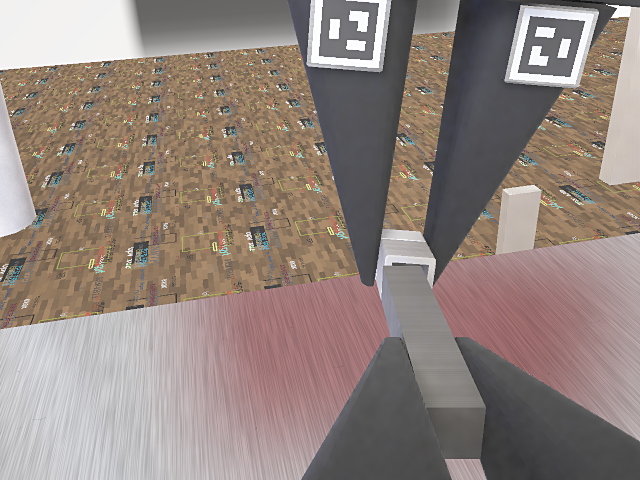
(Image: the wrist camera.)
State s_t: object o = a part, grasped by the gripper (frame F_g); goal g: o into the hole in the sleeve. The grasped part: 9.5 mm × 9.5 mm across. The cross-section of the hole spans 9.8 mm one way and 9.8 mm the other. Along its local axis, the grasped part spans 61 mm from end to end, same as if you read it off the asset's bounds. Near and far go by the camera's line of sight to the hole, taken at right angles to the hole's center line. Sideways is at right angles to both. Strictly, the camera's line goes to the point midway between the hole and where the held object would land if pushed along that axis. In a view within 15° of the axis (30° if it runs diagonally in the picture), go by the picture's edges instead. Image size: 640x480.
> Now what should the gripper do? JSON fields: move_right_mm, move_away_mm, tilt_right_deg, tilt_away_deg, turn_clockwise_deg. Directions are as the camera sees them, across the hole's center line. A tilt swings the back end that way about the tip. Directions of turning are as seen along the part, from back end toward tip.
{"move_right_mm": 2.0, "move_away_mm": 3.5, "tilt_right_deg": 0, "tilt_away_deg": 0, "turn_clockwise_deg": 4}

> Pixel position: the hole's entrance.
[408, 280]

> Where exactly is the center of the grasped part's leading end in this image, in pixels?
[401, 283]

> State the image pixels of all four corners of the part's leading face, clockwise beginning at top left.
[382, 265], [421, 265], [418, 300], [381, 300]

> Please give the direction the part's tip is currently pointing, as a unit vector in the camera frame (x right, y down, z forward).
[-0.01, -0.32, 0.95]

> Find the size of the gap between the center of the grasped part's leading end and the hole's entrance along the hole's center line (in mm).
8 mm

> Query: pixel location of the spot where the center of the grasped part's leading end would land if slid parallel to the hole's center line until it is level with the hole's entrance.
[397, 271]
